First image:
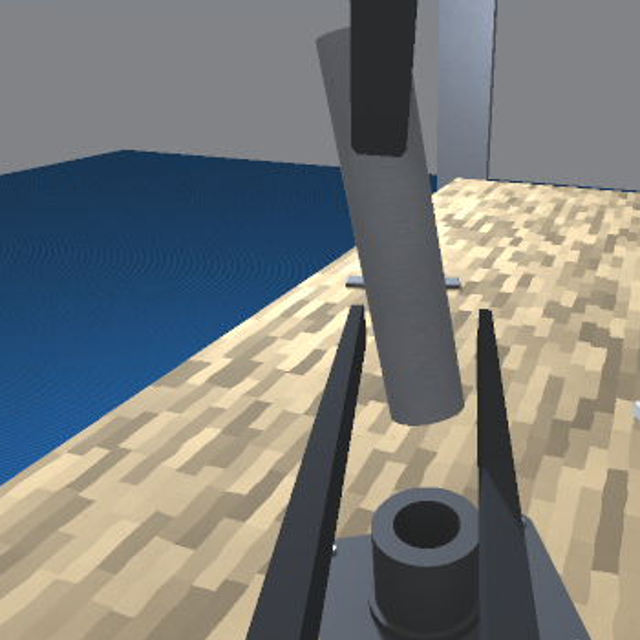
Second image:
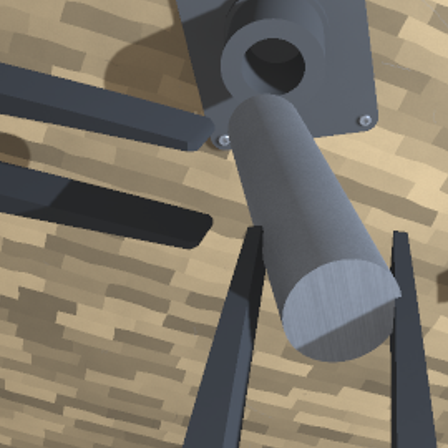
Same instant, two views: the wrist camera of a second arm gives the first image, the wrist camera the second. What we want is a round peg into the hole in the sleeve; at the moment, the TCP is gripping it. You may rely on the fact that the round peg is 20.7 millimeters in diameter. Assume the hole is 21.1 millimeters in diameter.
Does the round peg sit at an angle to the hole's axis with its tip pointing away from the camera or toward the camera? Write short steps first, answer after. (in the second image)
Tip at (264, 129)
50 mm back along its center line: (296, 204)
If it were straight, that would be at (255, 238)
The difference has a component of 32.8 px toward the camera
At about 3.67 px/mm, that's 32.8 / 3.67 = 8.9 mm
Its rear end leans asin(8.9 / 50) = 10° that way, so its tip points away from the camera
Answer: Away
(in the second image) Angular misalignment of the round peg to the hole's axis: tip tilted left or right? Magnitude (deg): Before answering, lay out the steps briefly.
Tip at (264, 129)
50 mm back along its center line: (296, 204)
If it were straight, that would be at (255, 238)
The difference has a component of 38.3 px right
At about 4.55 px/mm, that's 38.3 / 4.55 = 8.4 mm
Its rear end leans asin(8.4 / 50) = 10° that way, so its tip points left
Answer: Left, 10°
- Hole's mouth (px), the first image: (426, 523)
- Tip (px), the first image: (427, 409)
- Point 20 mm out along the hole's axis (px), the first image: (427, 472)
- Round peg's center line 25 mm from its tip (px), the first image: (411, 322)
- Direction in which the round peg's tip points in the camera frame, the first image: [0.16, 0.94, 0.31]
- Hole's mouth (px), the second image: (273, 67)
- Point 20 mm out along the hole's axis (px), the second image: (270, 94)
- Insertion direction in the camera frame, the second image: [-0.05, -0.67, 0.74]
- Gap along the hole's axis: 42.4 mm
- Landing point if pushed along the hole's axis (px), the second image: (270, 67)
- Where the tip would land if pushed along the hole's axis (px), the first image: (427, 525)
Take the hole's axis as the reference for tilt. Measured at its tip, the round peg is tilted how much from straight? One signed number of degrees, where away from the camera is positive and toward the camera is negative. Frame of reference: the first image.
-10°
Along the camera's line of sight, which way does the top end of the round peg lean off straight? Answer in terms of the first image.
Away from the camera
